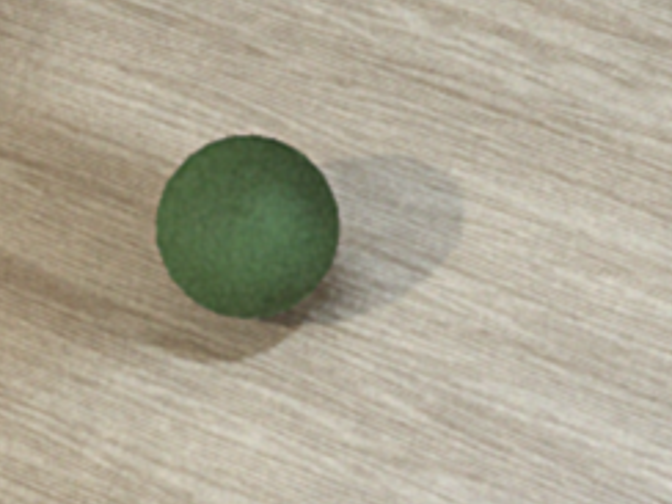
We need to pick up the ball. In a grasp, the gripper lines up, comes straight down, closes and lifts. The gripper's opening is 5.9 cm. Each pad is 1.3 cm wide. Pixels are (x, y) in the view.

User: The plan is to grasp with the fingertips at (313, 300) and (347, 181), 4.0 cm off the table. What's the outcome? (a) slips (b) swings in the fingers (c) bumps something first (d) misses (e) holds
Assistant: a
